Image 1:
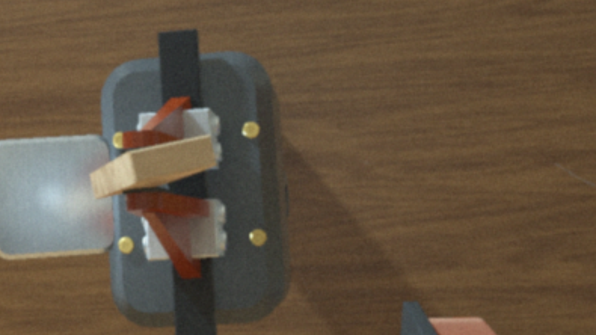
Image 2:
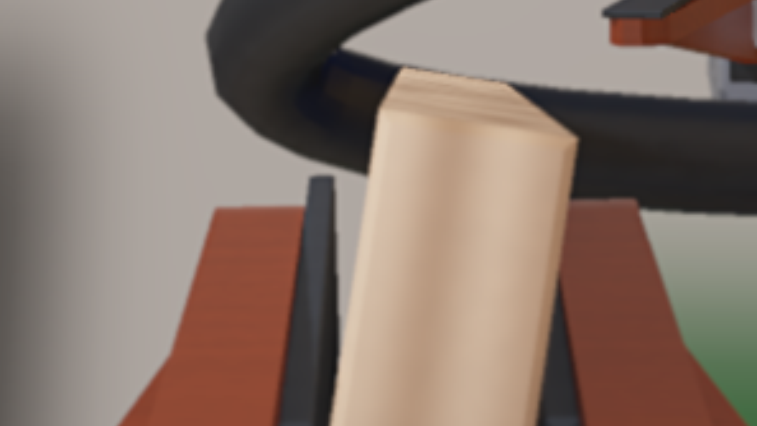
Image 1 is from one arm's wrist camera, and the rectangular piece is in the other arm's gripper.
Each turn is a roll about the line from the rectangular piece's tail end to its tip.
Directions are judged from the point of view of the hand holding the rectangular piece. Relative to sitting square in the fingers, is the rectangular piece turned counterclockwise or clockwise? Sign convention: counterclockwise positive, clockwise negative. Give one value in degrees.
-10
